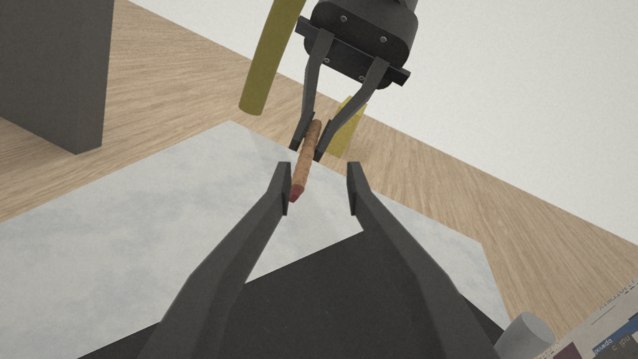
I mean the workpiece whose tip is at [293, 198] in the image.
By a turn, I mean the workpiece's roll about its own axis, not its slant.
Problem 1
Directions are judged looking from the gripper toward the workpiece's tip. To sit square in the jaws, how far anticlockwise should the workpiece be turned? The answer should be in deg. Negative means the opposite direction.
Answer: -10
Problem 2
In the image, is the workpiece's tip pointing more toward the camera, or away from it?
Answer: toward
